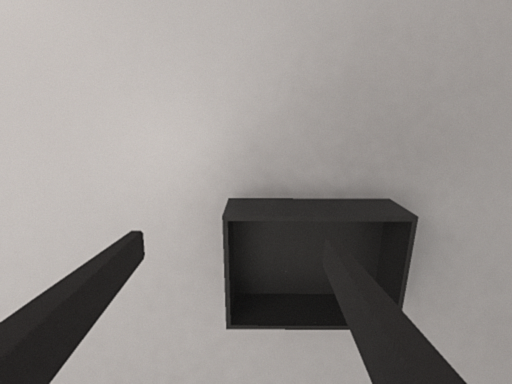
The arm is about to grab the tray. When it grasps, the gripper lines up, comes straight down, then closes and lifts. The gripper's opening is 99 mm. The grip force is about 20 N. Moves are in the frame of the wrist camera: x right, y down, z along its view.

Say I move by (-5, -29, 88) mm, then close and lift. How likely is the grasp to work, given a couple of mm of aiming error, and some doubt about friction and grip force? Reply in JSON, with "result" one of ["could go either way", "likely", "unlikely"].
{"result": "unlikely"}

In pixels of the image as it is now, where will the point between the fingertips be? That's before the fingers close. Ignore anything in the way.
(236, 193)

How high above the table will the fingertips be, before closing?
11 mm

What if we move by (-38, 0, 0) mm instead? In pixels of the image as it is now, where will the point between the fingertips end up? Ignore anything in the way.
(164, 247)

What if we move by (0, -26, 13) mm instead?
(235, 200)

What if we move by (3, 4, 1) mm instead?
(240, 253)

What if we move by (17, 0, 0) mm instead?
(265, 247)
